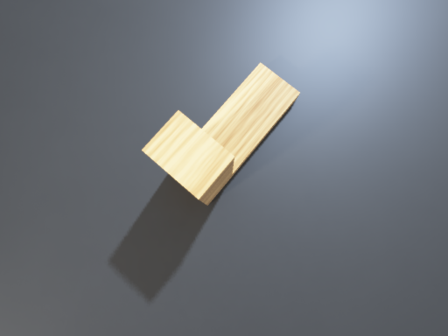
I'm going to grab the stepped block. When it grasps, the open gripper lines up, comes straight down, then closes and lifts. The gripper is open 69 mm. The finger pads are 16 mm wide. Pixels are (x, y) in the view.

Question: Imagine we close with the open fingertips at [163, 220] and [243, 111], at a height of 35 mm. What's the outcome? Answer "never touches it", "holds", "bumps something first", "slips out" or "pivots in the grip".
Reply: holds
